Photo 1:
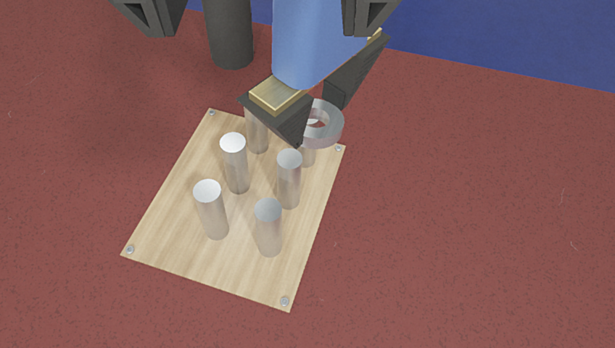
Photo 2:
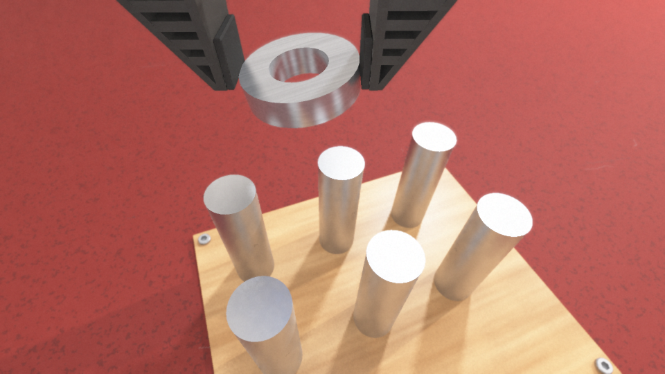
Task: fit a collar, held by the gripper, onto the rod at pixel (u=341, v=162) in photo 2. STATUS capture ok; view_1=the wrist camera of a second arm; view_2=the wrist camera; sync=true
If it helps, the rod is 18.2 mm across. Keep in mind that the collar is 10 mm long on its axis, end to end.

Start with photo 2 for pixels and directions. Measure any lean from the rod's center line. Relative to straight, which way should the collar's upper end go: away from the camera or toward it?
Its upper end should go away from the camera.

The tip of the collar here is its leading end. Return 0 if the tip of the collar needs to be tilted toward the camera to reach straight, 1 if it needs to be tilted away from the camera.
0

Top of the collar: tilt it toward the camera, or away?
Away

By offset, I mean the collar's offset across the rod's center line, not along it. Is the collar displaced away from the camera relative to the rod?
Yes

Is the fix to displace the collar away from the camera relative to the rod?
No

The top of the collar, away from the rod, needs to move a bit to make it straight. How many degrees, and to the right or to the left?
8° to the right

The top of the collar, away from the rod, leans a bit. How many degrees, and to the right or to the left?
8° to the left

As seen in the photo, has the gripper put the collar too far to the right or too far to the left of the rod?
It has put it too far to the left.
